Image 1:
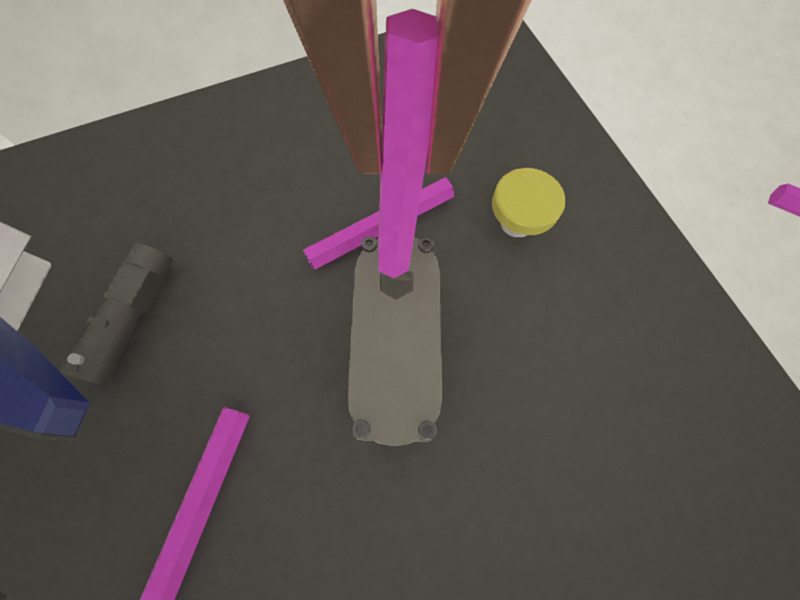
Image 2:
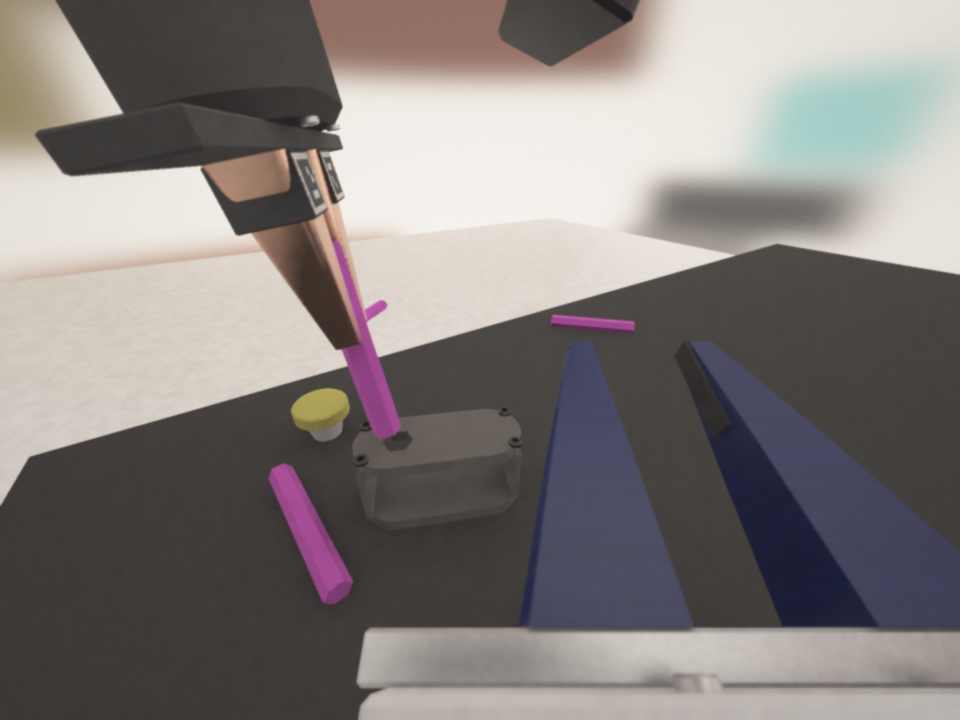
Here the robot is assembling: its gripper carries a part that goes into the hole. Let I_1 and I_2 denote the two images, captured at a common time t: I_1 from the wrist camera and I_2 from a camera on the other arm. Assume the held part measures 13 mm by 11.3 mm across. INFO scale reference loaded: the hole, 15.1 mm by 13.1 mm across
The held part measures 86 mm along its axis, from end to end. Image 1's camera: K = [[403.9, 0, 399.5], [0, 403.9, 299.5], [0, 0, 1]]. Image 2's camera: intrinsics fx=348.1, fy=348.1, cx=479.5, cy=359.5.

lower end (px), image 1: (393, 264)
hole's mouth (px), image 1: (396, 281)
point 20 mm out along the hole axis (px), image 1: (395, 259)
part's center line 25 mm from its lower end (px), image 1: (396, 222)
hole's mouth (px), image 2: (397, 440)
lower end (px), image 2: (387, 430)
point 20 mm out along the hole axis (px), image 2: (392, 408)
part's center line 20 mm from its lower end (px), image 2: (375, 395)
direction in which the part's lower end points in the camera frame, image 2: [0.15, 0.87, 0.48]
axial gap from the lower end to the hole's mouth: 8.2 mm
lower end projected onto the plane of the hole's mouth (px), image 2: (389, 442)
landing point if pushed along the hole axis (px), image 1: (393, 272)
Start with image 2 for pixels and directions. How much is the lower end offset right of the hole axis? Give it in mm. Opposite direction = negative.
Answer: -3.8
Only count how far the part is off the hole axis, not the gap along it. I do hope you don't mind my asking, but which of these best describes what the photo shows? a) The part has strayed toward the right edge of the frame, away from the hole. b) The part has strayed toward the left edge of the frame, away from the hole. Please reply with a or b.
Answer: b
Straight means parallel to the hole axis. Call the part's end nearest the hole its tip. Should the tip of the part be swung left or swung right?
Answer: It should be swung left.
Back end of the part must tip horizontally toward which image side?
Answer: Right
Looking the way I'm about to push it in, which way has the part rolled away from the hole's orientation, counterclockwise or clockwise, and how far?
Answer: Counterclockwise, 6°.
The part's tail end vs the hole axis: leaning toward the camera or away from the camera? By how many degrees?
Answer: 5° away
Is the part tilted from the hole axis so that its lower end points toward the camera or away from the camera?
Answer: toward
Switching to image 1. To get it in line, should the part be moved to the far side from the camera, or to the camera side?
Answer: To the camera side, 3.7 mm.
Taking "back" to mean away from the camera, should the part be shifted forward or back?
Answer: forward
